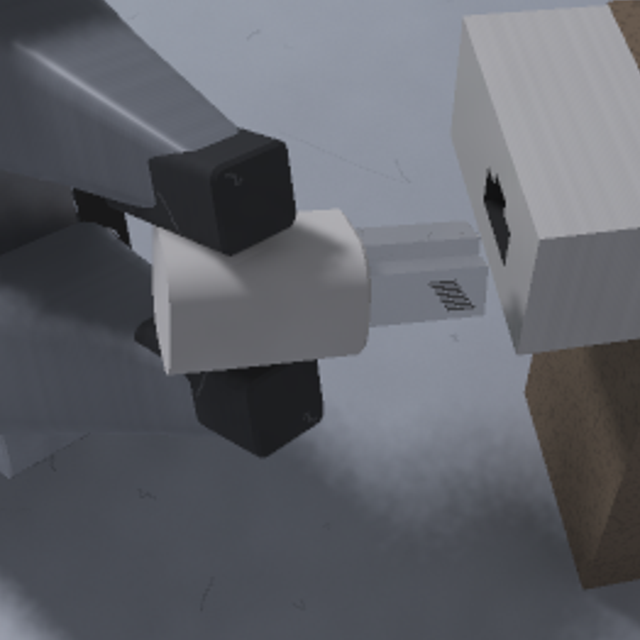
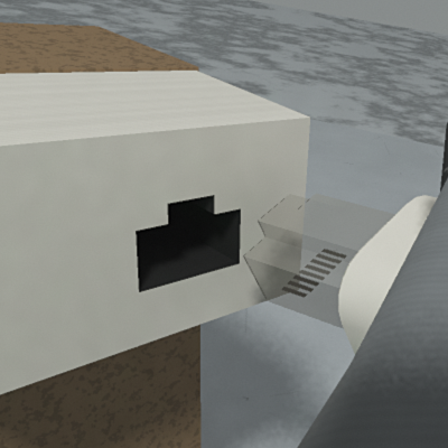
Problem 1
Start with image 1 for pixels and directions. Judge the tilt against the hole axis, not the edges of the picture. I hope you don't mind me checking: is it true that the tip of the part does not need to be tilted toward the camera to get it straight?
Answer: No
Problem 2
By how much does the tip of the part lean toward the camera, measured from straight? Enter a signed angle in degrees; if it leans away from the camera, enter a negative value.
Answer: -8°
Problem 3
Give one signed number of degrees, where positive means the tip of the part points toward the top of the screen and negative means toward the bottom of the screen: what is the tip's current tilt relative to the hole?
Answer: -2
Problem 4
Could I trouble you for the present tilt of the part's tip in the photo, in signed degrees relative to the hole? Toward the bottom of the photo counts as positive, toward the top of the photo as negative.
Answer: +2°
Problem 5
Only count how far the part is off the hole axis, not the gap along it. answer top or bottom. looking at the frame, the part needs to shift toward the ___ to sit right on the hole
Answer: top
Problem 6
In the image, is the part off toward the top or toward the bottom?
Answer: Bottom
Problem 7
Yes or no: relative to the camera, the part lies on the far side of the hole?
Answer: No
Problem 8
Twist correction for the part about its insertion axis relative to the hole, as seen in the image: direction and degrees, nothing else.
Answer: clockwise 24°
